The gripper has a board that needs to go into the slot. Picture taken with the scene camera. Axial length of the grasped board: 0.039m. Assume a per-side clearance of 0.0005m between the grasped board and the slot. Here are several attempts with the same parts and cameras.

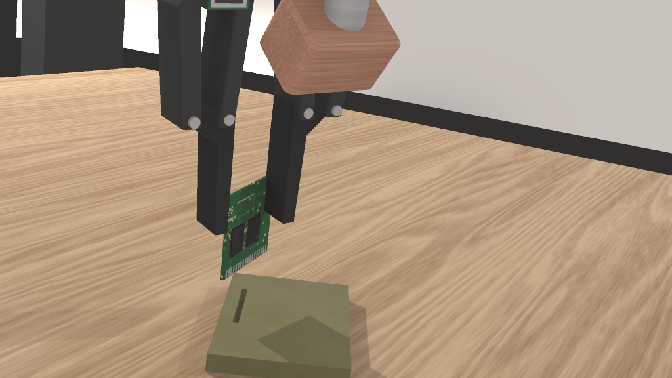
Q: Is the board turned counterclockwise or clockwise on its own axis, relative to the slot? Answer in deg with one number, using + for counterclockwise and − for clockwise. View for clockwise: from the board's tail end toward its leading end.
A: -25

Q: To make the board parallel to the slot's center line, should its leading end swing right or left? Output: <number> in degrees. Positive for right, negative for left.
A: -1

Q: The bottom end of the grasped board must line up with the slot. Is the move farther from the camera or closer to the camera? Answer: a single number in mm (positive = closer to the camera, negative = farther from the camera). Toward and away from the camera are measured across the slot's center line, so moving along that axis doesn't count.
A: 2.9

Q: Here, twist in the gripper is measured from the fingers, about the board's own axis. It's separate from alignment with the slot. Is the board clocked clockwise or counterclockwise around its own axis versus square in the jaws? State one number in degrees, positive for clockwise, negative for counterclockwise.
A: -29

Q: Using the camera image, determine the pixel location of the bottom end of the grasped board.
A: (244, 264)

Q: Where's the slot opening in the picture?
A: (240, 305)

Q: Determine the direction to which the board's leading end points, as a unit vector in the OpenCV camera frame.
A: [-0.11, 0.93, 0.35]

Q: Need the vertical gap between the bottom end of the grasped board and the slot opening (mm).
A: 18.3

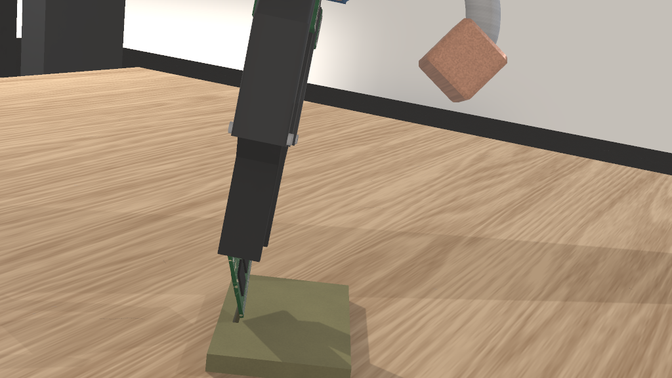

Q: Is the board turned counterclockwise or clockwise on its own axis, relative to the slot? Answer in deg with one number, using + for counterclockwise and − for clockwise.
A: -1

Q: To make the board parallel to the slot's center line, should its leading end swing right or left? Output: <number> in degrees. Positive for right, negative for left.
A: -12

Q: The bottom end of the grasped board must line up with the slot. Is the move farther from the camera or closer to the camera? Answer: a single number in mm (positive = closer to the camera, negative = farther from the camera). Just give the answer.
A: 1.2

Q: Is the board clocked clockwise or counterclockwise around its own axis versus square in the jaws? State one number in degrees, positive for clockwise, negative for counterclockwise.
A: 5

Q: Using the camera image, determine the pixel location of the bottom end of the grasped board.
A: (246, 286)

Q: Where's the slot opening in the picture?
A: (240, 305)

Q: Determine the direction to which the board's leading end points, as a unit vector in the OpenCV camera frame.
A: [0.07, 0.78, 0.62]

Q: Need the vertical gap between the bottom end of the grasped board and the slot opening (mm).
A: 8.5

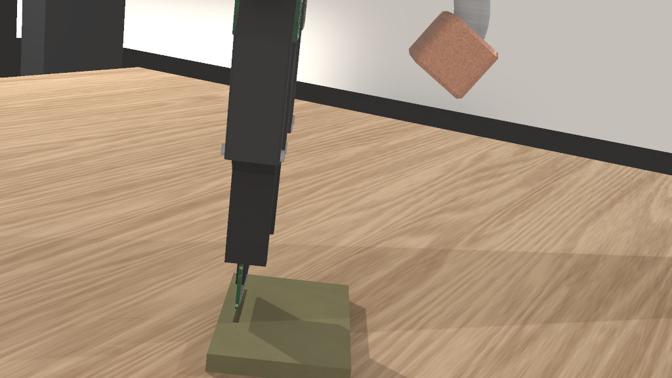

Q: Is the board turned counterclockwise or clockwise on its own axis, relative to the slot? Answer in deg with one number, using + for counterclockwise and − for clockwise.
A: 0

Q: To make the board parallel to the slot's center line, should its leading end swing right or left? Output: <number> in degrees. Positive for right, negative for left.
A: 0

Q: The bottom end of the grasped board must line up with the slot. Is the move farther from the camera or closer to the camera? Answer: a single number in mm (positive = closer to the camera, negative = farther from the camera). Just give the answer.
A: 0.0

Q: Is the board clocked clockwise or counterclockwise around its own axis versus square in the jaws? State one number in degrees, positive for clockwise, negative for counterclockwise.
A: 0

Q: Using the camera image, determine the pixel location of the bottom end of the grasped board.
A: (241, 292)

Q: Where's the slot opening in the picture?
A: (240, 305)

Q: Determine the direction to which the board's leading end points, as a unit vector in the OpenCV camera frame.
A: [-0.12, 0.96, 0.25]

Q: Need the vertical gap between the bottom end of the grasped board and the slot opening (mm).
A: 6.0

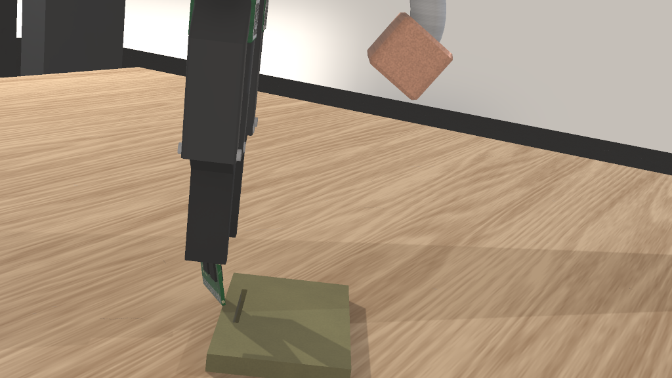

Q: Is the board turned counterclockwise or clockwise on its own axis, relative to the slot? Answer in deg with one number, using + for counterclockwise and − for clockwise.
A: 21

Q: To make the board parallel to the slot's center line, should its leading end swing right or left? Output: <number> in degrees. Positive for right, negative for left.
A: -12

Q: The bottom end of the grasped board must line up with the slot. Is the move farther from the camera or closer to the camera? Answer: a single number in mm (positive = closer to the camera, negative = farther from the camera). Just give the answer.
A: 1.7

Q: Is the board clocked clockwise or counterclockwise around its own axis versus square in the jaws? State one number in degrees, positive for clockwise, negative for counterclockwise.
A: -21

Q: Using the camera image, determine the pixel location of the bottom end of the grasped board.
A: (214, 294)

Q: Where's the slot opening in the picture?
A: (240, 305)

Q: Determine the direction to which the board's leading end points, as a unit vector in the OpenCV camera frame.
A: [0.10, 0.98, 0.19]

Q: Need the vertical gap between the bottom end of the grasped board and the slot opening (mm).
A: 3.6

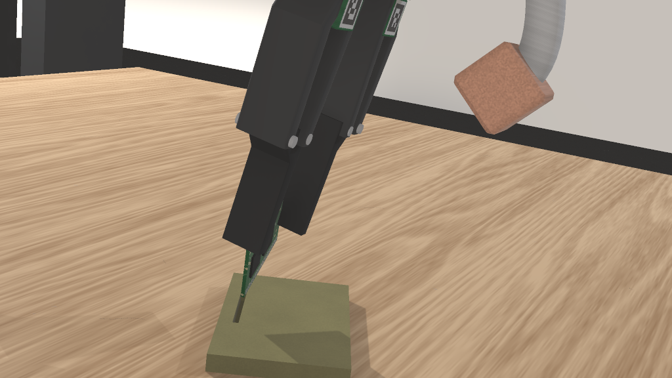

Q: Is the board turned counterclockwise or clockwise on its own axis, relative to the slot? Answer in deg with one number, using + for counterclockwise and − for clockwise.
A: -15

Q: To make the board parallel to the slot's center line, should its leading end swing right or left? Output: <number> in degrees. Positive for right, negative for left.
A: 1

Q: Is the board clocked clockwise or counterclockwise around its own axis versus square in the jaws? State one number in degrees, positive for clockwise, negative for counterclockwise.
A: -9

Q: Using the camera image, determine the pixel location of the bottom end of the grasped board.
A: (259, 267)

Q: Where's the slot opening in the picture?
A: (240, 305)

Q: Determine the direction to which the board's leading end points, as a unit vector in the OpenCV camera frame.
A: [-0.15, 0.72, 0.68]

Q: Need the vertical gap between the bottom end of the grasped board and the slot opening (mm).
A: 18.8

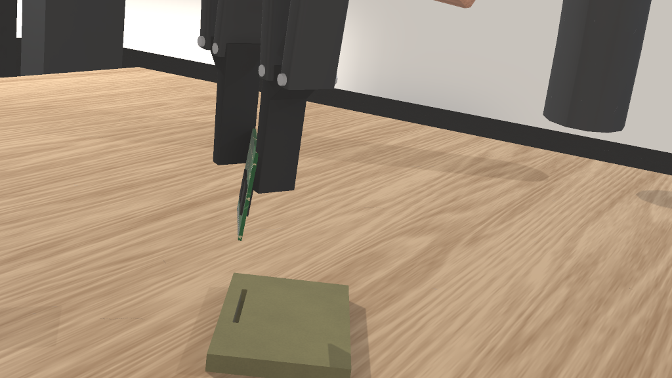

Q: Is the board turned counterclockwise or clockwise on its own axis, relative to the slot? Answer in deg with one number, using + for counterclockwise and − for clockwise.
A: 7

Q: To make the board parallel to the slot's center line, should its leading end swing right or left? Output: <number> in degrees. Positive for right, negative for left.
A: 6

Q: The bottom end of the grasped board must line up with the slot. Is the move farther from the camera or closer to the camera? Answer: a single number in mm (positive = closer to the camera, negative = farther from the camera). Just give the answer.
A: -0.2

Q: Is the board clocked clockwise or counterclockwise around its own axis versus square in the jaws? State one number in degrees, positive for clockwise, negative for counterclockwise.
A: 26

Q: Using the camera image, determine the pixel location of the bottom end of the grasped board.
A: (239, 224)

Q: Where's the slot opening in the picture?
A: (240, 305)

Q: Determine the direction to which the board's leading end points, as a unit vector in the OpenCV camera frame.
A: [-0.22, 0.93, 0.30]

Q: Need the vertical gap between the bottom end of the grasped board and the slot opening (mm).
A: 38.0

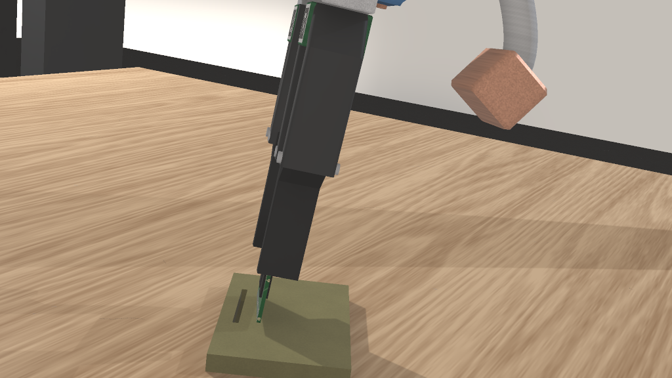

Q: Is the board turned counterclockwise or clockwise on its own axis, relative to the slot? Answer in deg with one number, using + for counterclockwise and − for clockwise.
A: 4

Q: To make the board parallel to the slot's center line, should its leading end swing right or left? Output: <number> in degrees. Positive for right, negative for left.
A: 7

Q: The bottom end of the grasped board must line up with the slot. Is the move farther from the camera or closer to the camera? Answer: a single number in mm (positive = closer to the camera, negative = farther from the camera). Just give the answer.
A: -6.6

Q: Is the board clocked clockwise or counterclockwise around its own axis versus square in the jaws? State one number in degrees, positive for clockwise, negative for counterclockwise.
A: 3

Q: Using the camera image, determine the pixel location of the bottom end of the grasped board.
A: (258, 308)

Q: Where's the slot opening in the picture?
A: (240, 305)

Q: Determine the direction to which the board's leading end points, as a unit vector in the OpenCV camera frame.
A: [-0.22, 0.96, 0.16]

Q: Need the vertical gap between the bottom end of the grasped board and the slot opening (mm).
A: 1.8

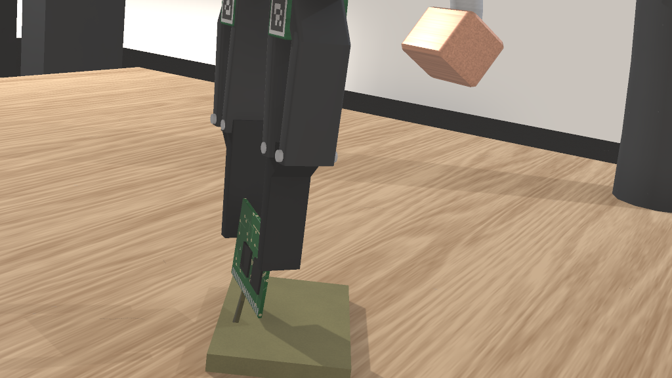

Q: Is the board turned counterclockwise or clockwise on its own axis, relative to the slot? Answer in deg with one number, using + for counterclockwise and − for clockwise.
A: 26

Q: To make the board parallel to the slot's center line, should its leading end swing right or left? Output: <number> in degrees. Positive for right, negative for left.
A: 3

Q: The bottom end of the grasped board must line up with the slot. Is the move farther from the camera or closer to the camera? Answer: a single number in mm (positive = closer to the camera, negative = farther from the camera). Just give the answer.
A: -2.3

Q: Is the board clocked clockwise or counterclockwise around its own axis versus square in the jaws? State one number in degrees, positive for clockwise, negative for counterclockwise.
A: 0

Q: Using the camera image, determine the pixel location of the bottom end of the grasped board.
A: (245, 294)

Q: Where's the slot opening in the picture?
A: (240, 305)

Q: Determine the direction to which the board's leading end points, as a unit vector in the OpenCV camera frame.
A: [-0.18, 0.90, 0.40]

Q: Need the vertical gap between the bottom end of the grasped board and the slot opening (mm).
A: 6.1
